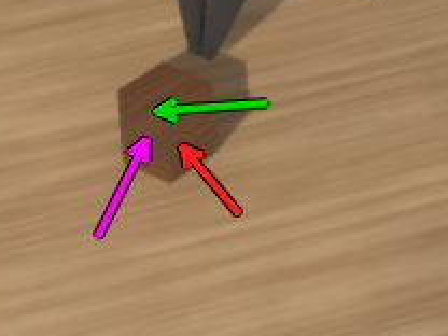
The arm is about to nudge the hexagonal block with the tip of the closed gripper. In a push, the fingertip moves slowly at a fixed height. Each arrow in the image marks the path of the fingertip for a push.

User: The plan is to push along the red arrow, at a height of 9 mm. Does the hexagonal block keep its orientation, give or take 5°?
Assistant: Yes
